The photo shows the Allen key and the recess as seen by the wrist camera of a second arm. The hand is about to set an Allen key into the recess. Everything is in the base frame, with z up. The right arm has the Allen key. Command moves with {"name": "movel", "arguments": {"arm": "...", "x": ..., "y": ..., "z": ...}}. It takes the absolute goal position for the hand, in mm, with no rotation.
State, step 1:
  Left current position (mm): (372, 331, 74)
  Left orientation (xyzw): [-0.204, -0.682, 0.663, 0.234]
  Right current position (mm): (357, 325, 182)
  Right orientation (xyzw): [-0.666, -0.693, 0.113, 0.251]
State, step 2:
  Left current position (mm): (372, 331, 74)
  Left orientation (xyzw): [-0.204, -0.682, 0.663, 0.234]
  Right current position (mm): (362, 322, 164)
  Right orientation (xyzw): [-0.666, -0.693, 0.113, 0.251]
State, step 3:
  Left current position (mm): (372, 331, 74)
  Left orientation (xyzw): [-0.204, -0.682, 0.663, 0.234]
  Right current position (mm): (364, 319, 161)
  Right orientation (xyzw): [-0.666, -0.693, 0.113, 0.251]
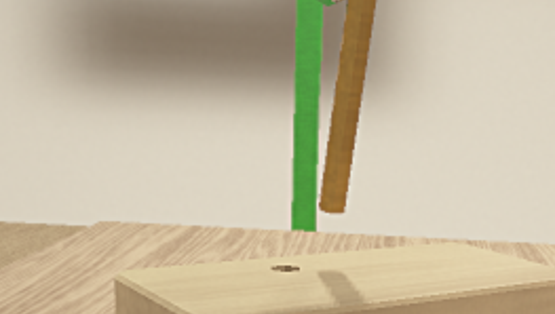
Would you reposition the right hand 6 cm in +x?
{"name": "movel", "arguments": {"arm": "right", "x": 424, "y": 319, "z": 161}}
